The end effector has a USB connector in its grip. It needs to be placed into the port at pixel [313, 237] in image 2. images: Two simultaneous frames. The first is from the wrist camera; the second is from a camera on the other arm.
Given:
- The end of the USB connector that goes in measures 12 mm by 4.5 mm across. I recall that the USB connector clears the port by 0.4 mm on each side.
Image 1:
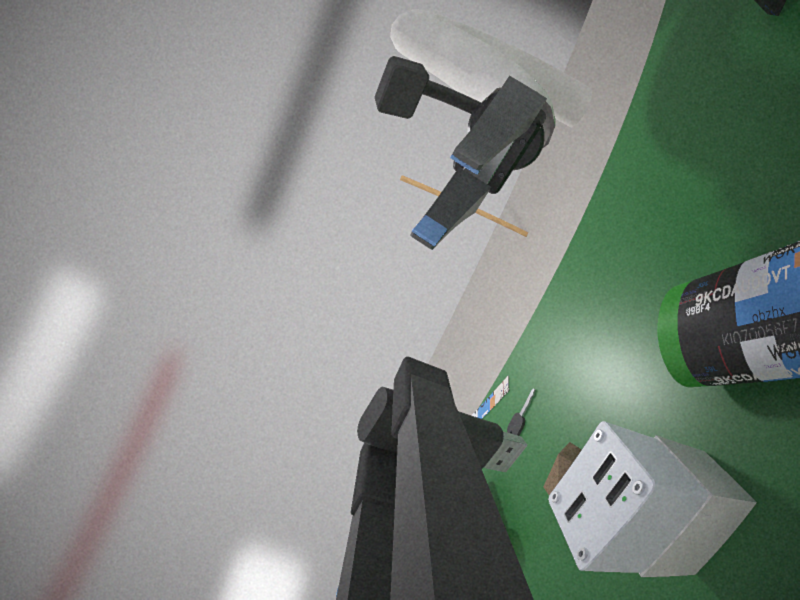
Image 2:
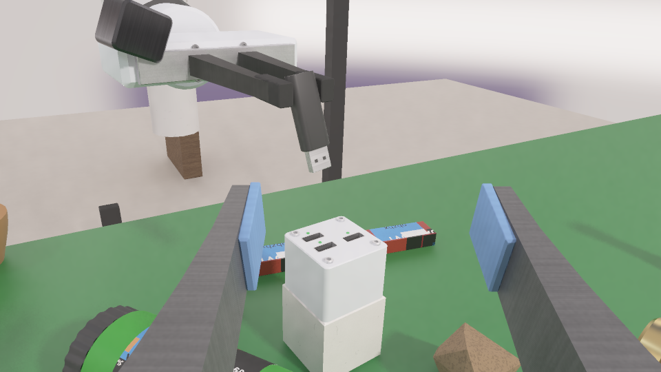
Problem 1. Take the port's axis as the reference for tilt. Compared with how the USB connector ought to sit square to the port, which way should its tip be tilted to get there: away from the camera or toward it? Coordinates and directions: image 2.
Away from the camera
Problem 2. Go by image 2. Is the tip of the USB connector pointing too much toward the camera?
Yes
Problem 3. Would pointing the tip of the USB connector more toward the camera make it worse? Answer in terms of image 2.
Yes
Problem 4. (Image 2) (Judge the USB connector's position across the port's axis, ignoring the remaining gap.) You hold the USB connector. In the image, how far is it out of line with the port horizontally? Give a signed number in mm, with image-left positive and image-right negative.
-3 mm
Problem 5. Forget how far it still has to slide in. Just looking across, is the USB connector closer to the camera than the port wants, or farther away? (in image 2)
closer
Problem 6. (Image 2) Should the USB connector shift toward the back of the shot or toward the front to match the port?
Toward the back
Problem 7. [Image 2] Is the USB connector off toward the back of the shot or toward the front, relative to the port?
Toward the front
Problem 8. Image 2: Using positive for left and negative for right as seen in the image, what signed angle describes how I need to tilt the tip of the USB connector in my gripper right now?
14°
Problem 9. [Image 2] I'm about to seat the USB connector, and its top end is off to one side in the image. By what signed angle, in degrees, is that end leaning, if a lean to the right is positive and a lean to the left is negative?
-14°
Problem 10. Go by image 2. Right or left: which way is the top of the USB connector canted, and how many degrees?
Left, 14 degrees
